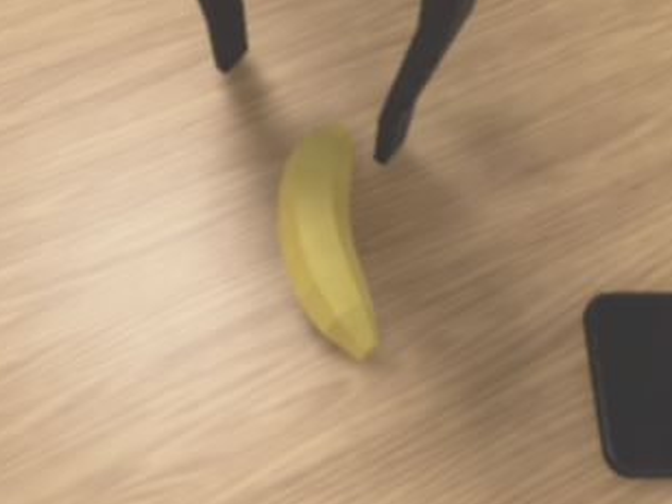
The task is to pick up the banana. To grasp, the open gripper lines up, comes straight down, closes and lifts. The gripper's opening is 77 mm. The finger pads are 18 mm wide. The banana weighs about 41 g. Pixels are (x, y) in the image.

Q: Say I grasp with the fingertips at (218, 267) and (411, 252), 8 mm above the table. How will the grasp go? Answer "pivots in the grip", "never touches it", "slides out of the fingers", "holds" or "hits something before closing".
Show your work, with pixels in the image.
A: Way in: clear.
The fingers overlap it by 17 mm from their tips.
Width at the pads: 29 mm
Once gripped, the pads press on it head-on.
Weight: about 41 g
Center of mass: (323, 228), 13 mm horizontally from the middle of where it's gripped
The pads can hold that.
Answer: holds
